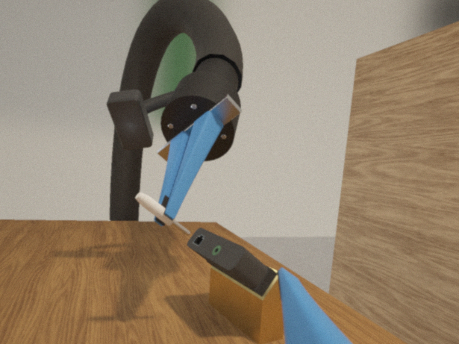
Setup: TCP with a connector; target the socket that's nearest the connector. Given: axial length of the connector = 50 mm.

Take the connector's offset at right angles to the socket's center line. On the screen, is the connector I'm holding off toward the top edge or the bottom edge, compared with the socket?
bottom

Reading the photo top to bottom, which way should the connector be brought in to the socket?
Toward the top

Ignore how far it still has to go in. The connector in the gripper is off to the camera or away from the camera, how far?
Away from the camera, 6 mm.
